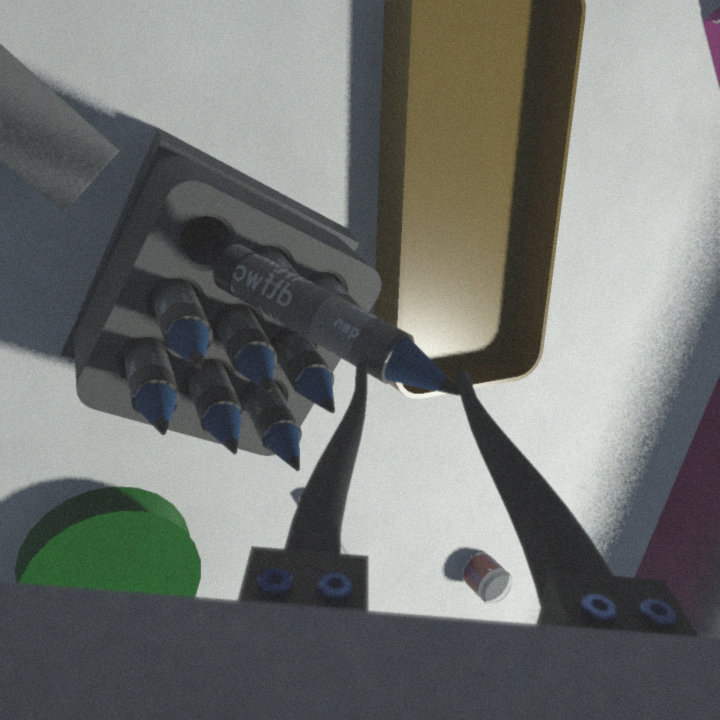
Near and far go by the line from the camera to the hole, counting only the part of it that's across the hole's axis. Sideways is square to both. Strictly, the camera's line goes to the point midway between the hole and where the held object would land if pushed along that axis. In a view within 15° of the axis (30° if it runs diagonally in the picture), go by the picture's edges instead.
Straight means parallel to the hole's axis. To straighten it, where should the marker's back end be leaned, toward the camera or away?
It should be leaned toward the camera.
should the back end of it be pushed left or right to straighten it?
left
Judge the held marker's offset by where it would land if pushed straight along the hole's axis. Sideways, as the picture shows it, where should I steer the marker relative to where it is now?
Further left
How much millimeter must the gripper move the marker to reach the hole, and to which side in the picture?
2.5 mm to the left
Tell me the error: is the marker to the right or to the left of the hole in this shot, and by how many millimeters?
To the right, 2.5 millimeters
